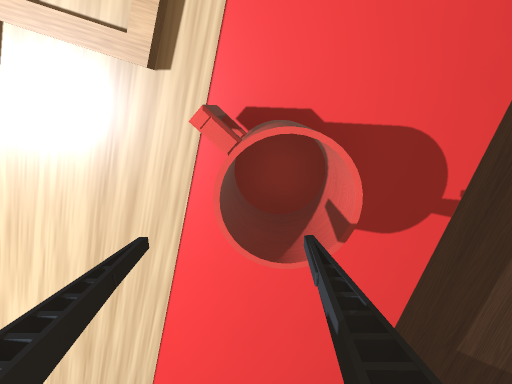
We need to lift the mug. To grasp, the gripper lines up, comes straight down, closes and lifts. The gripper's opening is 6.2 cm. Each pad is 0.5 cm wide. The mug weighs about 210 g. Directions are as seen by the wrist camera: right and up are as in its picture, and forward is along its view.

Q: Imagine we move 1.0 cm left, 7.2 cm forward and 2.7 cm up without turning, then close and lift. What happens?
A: It's held firmly, and lifts cleanly.

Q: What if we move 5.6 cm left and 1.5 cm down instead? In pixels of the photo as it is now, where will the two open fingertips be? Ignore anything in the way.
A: (8, 278) and (161, 277)

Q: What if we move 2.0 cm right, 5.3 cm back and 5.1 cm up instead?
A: (152, 54) and (433, 45)

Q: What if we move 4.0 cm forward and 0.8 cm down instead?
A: (175, 244) and (291, 243)

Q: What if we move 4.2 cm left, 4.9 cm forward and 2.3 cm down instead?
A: (106, 268) and (215, 267)

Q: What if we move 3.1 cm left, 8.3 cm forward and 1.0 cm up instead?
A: (147, 207) and (238, 205)

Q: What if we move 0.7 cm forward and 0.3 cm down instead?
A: (155, 246) and (300, 245)

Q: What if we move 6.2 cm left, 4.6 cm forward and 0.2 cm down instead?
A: (66, 232) and (176, 230)

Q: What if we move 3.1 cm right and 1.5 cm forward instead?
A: (229, 236) and (368, 235)
